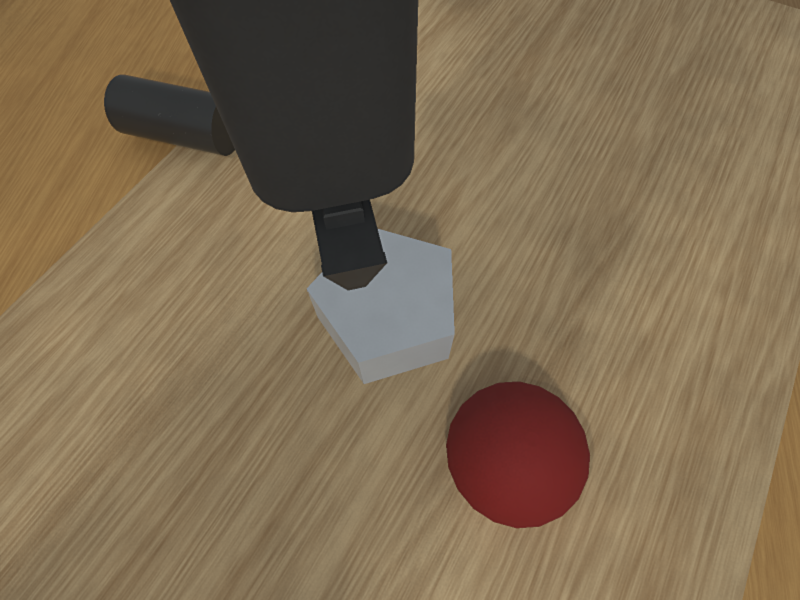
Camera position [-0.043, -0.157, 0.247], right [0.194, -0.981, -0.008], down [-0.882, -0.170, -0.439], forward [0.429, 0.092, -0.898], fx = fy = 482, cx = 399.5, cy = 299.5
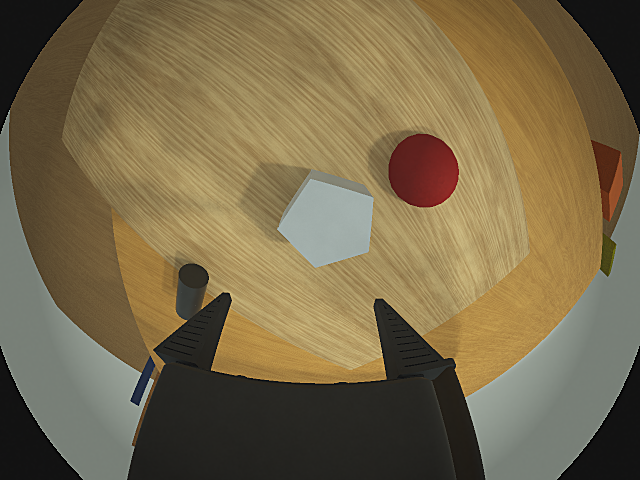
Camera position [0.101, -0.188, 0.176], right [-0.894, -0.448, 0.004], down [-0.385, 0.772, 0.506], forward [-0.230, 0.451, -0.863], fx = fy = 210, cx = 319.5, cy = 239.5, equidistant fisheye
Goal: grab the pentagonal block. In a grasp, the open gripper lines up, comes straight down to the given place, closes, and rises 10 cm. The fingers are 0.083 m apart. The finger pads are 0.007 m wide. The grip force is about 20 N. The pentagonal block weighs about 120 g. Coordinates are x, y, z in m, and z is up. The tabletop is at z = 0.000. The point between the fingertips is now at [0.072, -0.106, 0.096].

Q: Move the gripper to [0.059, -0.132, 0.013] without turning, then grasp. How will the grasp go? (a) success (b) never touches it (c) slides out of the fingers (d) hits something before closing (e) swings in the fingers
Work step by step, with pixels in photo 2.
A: Open fingertips: [284, 211] and [380, 215]
Their height above the table: 0.013 m
Way in: a finger hits the pentagonal block at [280, 226].
Answer: d

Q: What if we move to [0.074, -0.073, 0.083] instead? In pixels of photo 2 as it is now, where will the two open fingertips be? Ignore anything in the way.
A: [226, 309] and [340, 316]

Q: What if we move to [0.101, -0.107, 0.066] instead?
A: [207, 249] and [327, 254]
